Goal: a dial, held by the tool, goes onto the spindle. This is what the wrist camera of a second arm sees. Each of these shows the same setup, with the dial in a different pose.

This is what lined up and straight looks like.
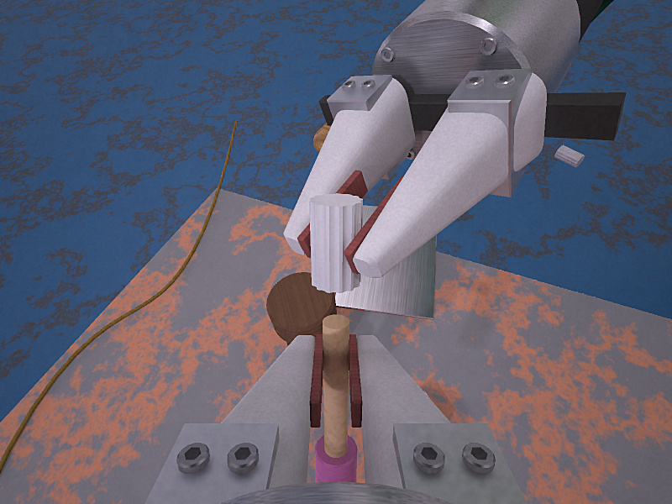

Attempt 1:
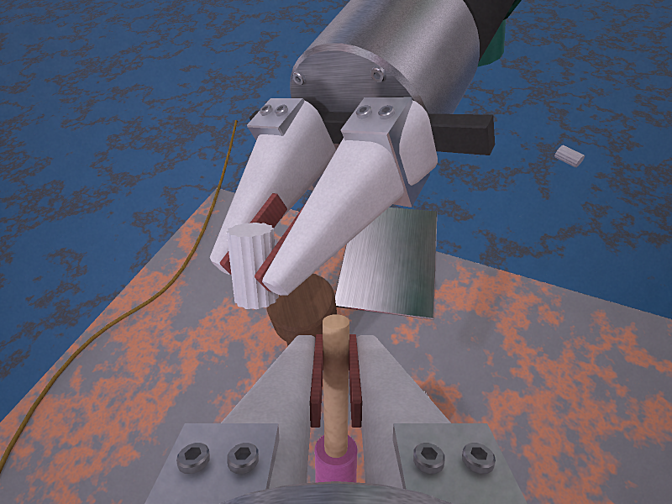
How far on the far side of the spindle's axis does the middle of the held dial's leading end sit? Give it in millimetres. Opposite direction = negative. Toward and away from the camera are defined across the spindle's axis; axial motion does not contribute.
15.7
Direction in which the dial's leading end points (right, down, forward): [0.00, 0.93, 0.37]
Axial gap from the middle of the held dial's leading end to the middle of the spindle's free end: 0.8 mm

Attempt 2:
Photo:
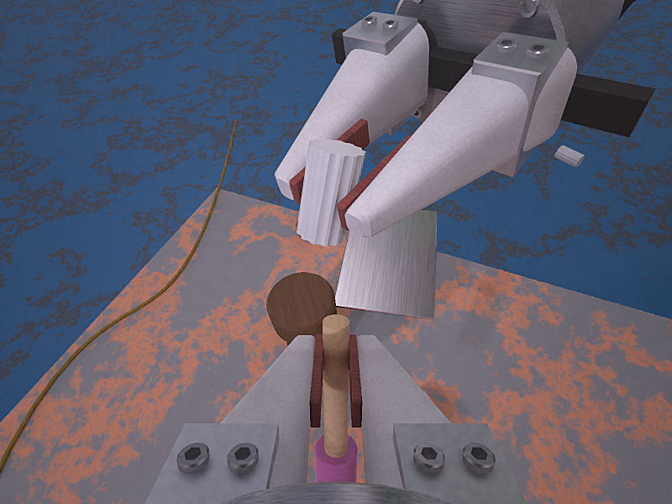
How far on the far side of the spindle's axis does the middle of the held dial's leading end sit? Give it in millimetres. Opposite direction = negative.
1.3
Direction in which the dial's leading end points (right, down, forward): [-0.18, 0.85, 0.49]
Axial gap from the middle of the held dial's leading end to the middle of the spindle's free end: 27.2 mm

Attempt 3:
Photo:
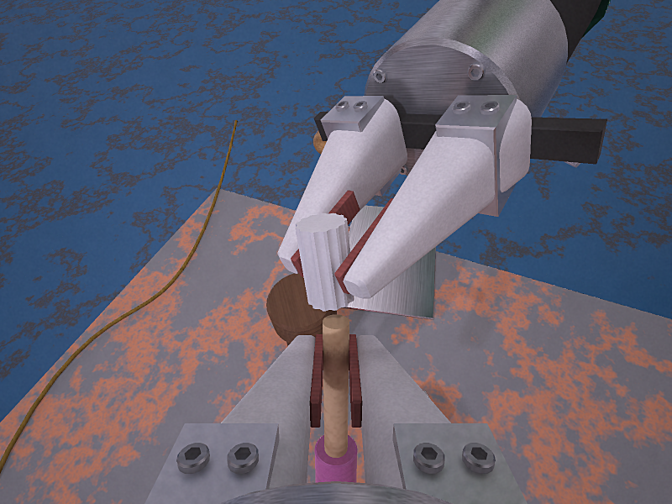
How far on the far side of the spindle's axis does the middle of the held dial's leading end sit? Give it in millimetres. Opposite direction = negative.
1.8
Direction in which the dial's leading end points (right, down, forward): [0.12, 0.90, 0.43]
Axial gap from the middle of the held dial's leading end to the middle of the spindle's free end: 7.1 mm

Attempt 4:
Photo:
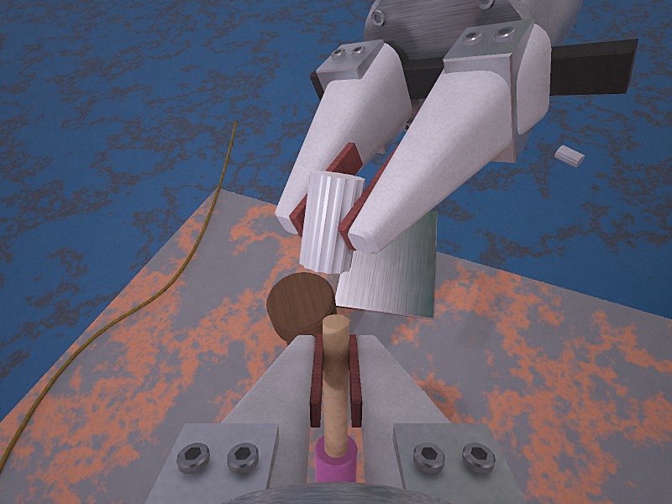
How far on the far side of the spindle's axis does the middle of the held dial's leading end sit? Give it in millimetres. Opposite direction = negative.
-3.6
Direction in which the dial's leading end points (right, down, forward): [-0.15, 0.95, 0.29]
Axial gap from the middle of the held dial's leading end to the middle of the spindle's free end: 20.2 mm

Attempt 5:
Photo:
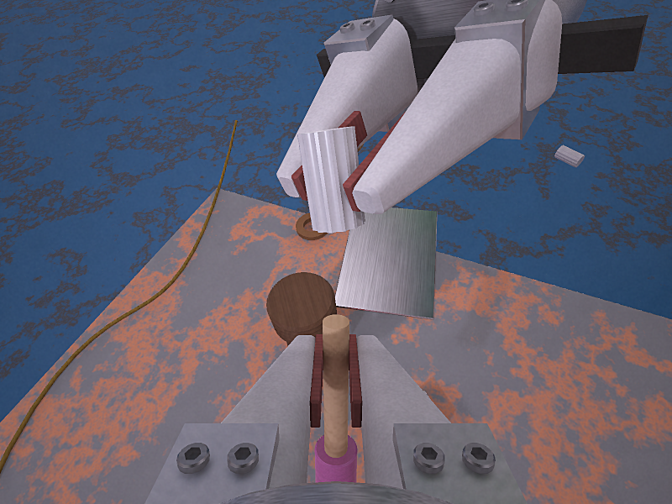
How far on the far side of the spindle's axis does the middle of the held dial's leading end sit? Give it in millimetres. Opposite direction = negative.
-1.8
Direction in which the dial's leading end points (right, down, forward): [0.13, 0.94, 0.33]
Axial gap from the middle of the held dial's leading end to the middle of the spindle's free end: 30.7 mm

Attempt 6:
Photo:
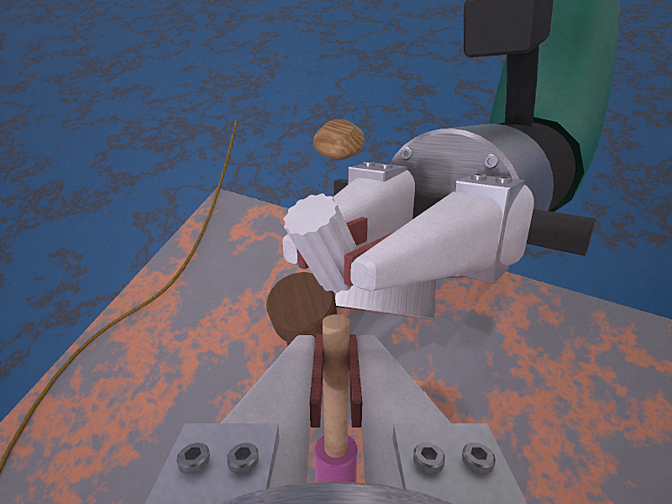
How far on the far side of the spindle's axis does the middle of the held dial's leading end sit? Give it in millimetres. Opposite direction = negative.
1.6
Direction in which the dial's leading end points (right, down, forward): [0.33, 0.64, 0.70]
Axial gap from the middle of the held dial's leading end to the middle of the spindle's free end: 15.3 mm

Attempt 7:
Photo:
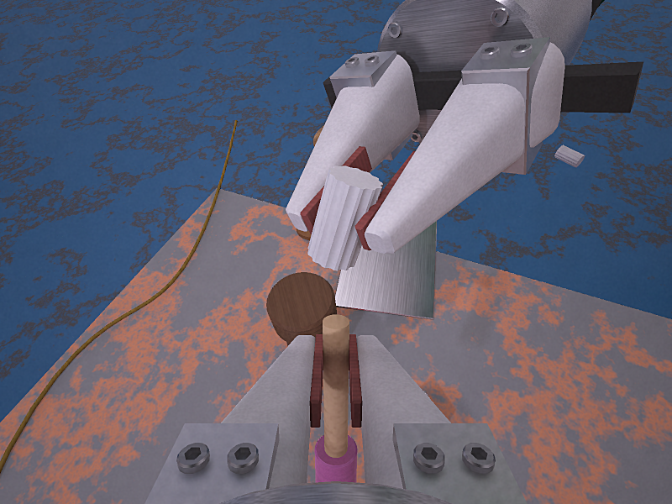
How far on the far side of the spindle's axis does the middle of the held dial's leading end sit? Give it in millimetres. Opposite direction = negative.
1.2
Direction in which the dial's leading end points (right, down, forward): [-0.26, 0.82, 0.51]
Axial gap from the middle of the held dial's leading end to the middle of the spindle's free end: 20.7 mm
